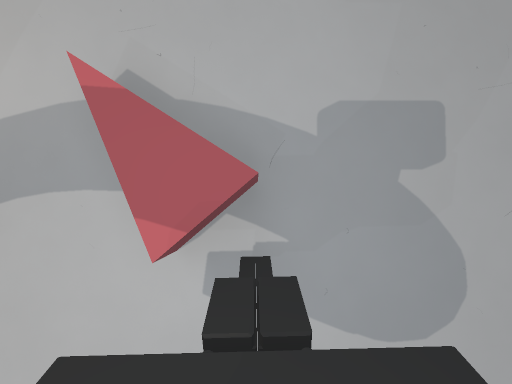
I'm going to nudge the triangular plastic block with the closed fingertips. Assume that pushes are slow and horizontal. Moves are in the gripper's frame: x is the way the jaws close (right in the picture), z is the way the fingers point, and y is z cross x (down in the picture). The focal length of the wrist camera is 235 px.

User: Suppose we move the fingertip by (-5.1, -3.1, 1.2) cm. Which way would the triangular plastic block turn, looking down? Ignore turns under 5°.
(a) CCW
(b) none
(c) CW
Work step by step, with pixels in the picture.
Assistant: The push goes from (255, 266) to (175, 214).
In the picture, it goes mostly left.
The center of mass is at (170, 166).
The push's line passes below the center of mass.
Pushing left, below the center of mass, turns it clockwise.
Answer: c
